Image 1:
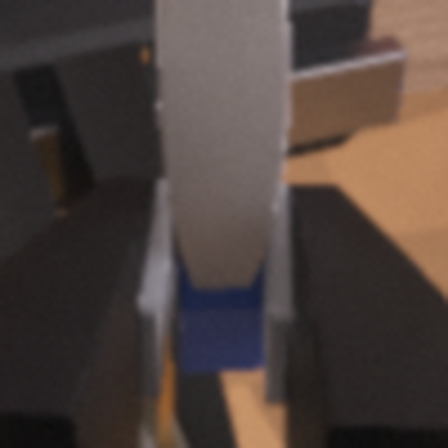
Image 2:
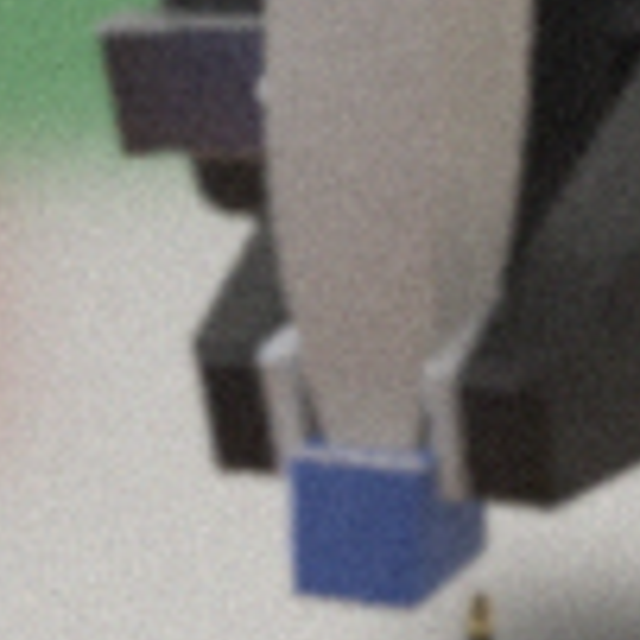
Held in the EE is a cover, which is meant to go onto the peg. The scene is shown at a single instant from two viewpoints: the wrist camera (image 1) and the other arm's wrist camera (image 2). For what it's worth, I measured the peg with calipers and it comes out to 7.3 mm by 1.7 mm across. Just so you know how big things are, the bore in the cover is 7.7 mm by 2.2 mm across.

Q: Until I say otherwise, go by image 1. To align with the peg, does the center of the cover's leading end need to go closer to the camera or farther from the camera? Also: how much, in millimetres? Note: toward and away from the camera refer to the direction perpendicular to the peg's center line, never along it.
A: farther, 3 mm

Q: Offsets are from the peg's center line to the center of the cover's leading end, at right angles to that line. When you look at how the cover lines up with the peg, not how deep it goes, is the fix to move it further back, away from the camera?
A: Yes

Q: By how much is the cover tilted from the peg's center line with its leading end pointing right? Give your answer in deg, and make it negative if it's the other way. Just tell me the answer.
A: 0

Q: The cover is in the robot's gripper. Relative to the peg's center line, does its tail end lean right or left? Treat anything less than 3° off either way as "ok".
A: ok

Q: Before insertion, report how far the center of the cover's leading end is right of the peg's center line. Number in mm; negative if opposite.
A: +7

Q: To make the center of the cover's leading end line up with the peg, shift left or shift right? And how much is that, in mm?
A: left, 7 mm

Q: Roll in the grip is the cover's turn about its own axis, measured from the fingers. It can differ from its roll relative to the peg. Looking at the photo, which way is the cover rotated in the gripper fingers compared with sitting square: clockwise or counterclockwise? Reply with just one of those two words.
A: counterclockwise

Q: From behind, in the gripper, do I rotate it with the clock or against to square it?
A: with

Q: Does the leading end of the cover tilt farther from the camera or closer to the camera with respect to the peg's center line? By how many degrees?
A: closer, 1°

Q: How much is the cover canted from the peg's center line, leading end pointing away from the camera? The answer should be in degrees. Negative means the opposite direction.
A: -1

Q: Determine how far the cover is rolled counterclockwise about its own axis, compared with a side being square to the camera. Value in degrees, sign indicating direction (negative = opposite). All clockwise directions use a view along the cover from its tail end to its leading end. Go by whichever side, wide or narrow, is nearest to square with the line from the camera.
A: +3

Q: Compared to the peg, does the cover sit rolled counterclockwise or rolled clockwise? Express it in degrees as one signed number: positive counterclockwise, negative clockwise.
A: -17

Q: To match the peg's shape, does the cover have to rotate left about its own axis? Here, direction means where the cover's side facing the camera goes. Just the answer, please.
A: no

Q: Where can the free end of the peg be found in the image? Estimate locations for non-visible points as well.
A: [152, 307]

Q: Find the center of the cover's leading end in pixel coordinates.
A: [220, 325]

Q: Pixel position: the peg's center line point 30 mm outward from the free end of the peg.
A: [143, 90]

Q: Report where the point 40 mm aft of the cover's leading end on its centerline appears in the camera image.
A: [219, 12]

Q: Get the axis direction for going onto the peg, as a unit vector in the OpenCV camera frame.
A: [0.02, 0.66, 0.75]

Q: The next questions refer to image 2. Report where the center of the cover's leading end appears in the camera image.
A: [391, 574]

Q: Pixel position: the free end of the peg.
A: [481, 607]

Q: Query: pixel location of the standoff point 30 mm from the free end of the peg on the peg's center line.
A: [498, 140]

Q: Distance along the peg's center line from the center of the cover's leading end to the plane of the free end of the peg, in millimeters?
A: 0 mm

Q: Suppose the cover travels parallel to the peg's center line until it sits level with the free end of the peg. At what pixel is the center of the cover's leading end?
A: [391, 579]

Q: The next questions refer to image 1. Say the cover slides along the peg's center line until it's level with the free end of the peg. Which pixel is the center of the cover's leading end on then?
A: [220, 327]

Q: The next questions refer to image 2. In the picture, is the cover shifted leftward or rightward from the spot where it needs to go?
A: It's shifted leftward.
